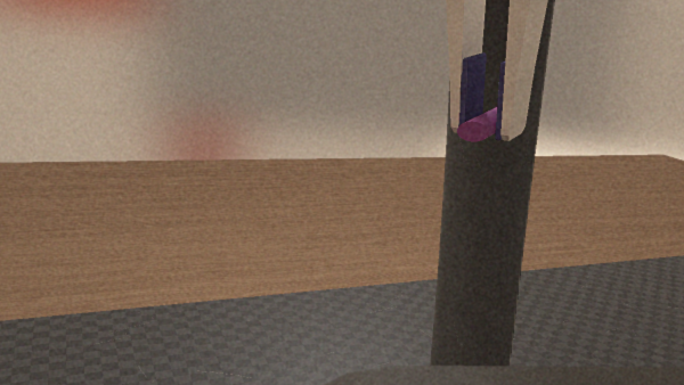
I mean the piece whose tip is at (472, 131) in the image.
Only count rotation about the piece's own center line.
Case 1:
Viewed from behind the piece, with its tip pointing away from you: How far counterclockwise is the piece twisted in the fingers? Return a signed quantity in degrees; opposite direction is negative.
-7.2

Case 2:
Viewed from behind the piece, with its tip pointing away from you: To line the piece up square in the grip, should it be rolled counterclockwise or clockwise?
Counterclockwise

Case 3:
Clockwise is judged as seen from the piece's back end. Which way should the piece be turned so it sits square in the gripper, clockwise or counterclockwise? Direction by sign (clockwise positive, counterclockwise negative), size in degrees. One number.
-7.2

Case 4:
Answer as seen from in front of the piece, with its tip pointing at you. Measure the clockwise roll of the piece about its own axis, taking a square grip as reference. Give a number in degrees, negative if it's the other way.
-7.2
